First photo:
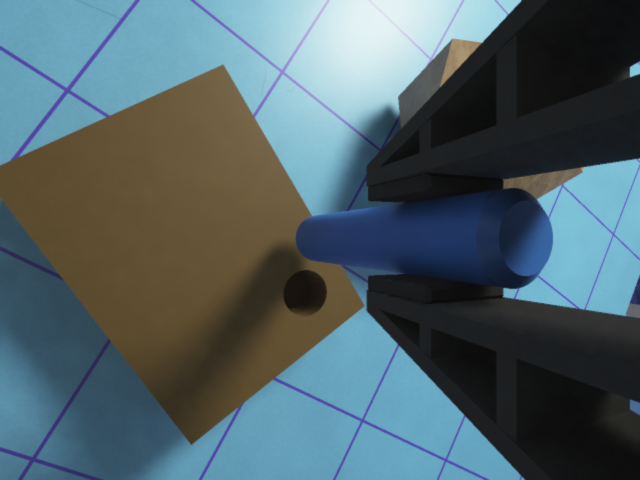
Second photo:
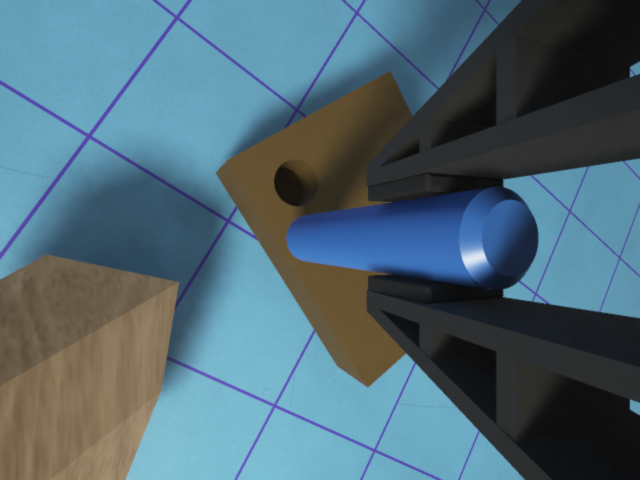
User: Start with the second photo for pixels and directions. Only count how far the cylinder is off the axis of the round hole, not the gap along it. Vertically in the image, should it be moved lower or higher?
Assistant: Higher
